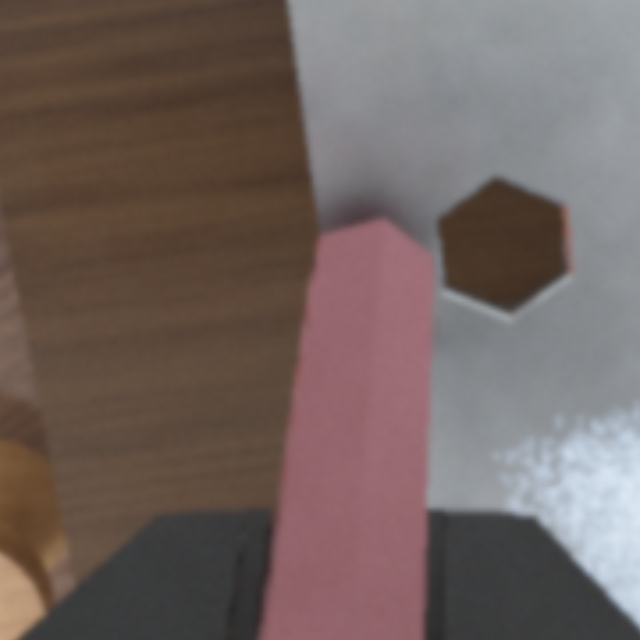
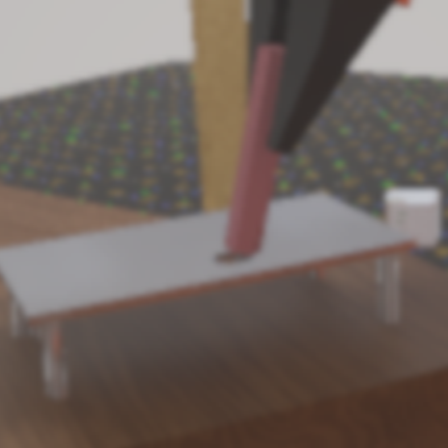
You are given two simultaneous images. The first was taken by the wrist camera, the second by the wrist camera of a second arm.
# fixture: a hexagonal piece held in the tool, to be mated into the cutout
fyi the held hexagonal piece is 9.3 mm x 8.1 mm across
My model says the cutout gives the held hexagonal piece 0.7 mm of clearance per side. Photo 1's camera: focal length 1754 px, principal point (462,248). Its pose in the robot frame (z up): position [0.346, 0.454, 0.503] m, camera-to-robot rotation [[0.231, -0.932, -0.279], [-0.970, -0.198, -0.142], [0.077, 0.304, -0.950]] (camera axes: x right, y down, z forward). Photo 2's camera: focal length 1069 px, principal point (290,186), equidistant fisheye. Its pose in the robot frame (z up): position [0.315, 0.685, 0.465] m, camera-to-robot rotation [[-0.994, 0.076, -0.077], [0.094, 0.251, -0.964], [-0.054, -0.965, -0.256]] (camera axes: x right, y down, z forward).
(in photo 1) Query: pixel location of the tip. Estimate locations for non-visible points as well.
(370,274)

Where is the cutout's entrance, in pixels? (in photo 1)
(503,248)

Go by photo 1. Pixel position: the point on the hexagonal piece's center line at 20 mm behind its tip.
(355,447)

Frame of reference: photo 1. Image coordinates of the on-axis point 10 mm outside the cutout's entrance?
(518,293)

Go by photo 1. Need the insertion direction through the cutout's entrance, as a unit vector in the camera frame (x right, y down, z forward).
[-0.08, -0.30, 0.95]

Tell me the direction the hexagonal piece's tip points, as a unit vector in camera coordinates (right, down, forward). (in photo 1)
[0.00, -0.51, 0.86]

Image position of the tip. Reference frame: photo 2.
(242,248)

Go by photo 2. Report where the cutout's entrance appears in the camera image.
(232,257)

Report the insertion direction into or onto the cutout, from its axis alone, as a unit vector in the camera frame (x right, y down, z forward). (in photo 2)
[0.05, 0.97, 0.26]

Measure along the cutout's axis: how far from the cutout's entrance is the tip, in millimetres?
5.2 mm

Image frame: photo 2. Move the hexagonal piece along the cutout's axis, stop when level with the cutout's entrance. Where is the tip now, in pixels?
(243,269)

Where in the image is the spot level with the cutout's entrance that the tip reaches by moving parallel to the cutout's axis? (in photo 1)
(368,252)

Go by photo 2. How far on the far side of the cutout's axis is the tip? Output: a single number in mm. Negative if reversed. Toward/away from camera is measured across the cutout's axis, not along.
-9.6

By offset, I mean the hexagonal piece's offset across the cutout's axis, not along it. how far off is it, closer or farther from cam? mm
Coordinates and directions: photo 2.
closer, 9.6 mm

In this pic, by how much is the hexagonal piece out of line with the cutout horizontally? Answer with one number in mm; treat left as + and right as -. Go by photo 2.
-2.5 mm

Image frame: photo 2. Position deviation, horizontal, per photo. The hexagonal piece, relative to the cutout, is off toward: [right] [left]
Right

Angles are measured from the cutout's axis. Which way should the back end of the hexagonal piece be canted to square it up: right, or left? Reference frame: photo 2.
It should be canted left.

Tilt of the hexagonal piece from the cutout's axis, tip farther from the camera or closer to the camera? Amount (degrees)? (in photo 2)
1 degree farther

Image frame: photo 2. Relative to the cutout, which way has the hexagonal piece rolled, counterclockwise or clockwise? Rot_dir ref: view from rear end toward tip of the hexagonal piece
clockwise

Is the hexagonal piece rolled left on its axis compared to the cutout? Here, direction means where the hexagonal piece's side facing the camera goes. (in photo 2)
yes
